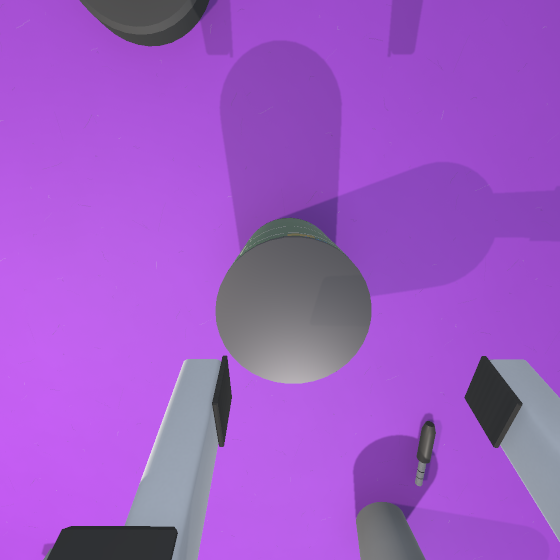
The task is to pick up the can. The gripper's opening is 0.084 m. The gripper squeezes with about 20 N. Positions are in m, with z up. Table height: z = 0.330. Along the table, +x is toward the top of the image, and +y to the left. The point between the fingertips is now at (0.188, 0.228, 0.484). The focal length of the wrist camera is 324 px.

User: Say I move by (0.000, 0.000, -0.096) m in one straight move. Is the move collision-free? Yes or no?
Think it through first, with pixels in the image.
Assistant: Path of the gripper's tip: (350, 377) to (319, 293)
Height above the table: 0.154 m to 0.058 m
After 0.041 m, a finger hits the can at (243, 344).
Answer: No

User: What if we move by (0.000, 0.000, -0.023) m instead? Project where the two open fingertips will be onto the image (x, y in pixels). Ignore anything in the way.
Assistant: (238, 346) and (440, 346)

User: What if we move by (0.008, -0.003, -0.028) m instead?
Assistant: (247, 323) and (444, 323)
